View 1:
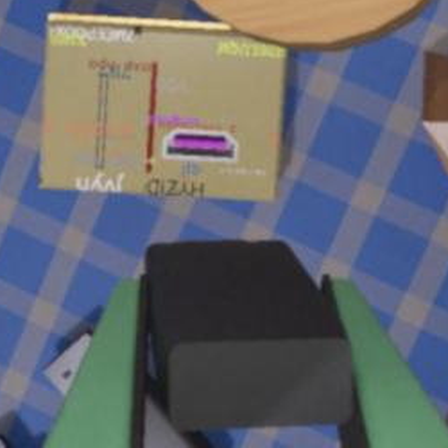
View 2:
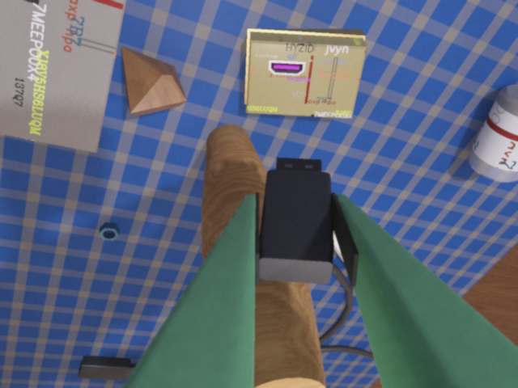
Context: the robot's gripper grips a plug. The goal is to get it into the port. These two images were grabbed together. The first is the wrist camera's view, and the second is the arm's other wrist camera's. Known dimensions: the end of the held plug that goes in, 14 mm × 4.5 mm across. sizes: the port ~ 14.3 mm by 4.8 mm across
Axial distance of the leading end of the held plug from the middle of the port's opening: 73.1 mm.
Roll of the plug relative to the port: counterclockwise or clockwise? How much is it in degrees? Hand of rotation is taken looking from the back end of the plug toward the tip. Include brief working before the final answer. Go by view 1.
Across its tip, its midline runs from (158, 256) to (259, 254)
Matched to the port, that would run from (158, 253) to (259, 257)
So it's rolled about 3° counterclockwise
Answer: counterclockwise, 3°

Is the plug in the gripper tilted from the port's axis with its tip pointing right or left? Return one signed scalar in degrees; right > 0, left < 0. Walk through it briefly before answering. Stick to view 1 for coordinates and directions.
Tip at (209, 255)
30 mm back along its center line: (240, 332)
If it were straight, that would be at (217, 338)
The difference has a component of 23.3 px right
At about 9.16 px/mm, that's 23.3 / 9.16 = 2.5 mm
Its back end leans asin(2.5 / 30) = 5° that way, so its tip points left
Answer: -5

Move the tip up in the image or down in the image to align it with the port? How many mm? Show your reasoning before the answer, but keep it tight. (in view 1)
Tip at (209, 255), port at (200, 145)
Gap along the axis ≈ 73.1 mm
Pushed straight in, it lands at (198, 151)
Its miss has a component of 6.0 px down in the image
Scale that way ≈ 4.69 px/mm
Offset = 6.0 / 4.69 = 1.3 mm
Answer: up, 1.3 mm

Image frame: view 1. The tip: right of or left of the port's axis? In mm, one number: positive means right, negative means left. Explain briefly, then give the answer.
Tip at (209, 255), port at (200, 145)
Gap along the axis ≈ 73.1 mm
Pushed straight in, it lands at (198, 151)
Its miss has a component of 1.5 px left
Scale that way ≈ 4.74 px/mm
Offset = 1.5 / 4.74 = 0.3 mm
Answer: -0.3

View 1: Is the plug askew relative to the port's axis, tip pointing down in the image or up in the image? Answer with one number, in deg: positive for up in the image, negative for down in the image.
-1

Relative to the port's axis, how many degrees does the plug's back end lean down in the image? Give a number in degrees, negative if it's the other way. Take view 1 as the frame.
-1
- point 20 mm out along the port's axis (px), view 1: (202, 165)
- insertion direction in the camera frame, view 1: [0.00, -0.07, 1.00]
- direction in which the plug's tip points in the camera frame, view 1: [-0.08, -0.05, 1.00]
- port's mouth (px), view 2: (286, 68)
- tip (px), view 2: (298, 163)
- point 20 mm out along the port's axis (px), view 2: (289, 89)
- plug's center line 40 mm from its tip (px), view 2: (295, 259)
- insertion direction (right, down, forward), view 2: [0.00, -0.64, 0.77]
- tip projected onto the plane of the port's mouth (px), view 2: (287, 65)
